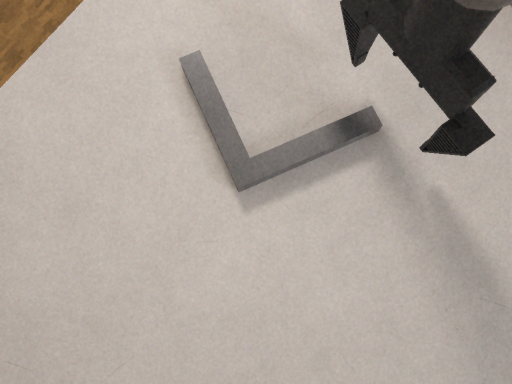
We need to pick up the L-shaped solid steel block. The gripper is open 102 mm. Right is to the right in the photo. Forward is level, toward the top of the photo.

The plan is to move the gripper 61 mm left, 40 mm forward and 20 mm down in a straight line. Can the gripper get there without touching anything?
No
